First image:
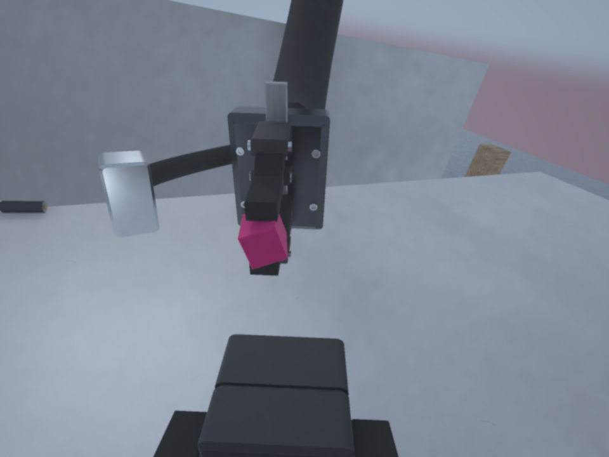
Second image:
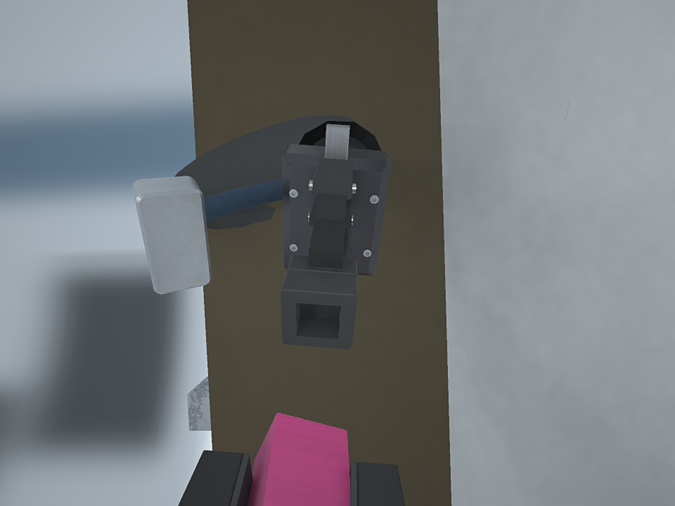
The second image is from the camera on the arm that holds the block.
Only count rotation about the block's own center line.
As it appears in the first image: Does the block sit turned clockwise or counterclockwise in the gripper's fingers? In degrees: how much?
counterclockwise, 19°
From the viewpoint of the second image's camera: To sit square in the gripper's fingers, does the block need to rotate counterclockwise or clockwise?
counterclockwise
